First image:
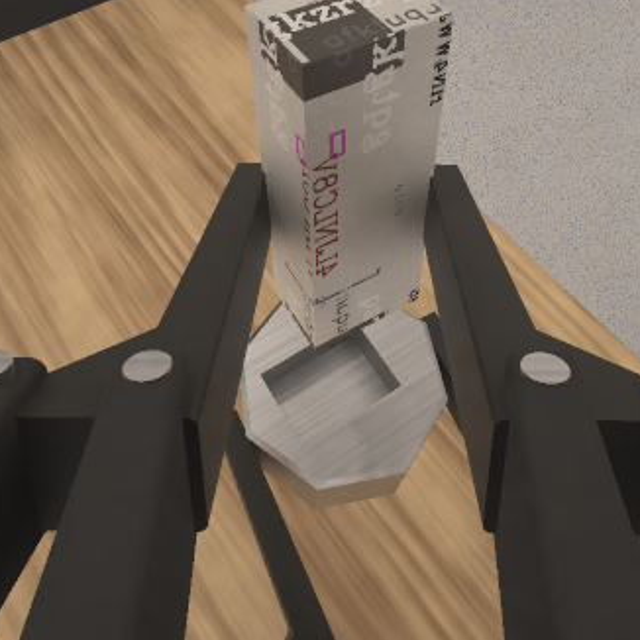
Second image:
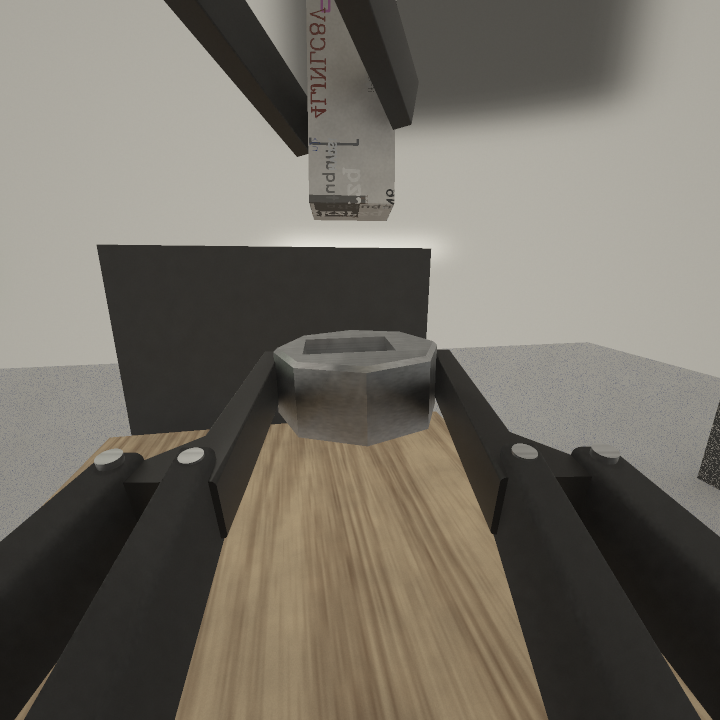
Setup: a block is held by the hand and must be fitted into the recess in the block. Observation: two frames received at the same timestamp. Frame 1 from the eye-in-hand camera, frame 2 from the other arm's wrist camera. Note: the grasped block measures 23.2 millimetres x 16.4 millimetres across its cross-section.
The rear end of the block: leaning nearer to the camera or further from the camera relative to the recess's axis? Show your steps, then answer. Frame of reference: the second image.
If it were straight, the block would be seen about 97° from end-on
It's seen about 107° from end-on
Its rear end leans 107 - 97 = 10° further from the camera, so its leading end points nearer to the camera
Answer: further
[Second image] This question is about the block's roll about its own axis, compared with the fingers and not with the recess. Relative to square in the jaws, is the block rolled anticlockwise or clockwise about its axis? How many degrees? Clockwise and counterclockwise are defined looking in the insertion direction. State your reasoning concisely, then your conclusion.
Across its leading end, its midline runs from (311, 212) to (390, 213)
Square in the fingers, that would run from (318, 218) to (387, 206)
So it's rolled about 32° anticlockwise
Answer: 32 deg anticlockwise
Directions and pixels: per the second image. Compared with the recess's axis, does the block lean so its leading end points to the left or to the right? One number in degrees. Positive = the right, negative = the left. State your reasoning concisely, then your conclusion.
Leading end at (351, 212)
30 mm back along its center line: (350, 104)
If it were straight, that would be at (348, 94)
The difference has a component of 2.8 px to the right
At about 3.58 px/mm, that's 2.8 / 3.58 = 0.8 mm
Its rear end leans asin(0.8 / 30) = 2° that way, so its leading end points to the left
Answer: -2
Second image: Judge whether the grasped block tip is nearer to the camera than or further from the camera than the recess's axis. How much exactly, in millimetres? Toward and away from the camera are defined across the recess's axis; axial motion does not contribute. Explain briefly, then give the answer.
The second image: leading end at (351, 212), recess at (347, 344)
The first image: leading end at (346, 295), recess at (330, 380)
Let g be the gap along the axis, d the offset away from the second image's camera, and s the offset to the right in the second image
s ≈ 2.3 mm
In the second image it looks 38.7 mm out along the axis: 0.97 g + 0.23 d = 38.7
In the first image it looks 16.3 mm out along the axis: 0.35 g + 0.75 d + 0.55 s = 16.3
Solving: g = 39.5 mm, d = 1.6 mm
Answer: 1.6 mm further
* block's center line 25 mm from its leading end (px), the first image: (346, 210)
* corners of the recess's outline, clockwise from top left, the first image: (259, 374), (353, 318), (401, 385), (304, 449)
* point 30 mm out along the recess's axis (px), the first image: (337, 327)
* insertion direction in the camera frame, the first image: [-0.07, 0.60, 0.80]
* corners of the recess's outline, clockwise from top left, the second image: (305, 339), (384, 336), (395, 350), (302, 354)
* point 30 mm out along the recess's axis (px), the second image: (344, 246)
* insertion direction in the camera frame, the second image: [0.02, 0.96, 0.27]
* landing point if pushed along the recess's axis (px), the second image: (354, 343)
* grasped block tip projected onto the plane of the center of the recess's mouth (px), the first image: (335, 369)
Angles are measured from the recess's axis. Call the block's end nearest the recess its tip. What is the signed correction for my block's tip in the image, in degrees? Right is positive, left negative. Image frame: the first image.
-5°
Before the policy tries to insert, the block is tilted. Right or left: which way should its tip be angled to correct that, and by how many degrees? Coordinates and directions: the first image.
Left, 5 degrees
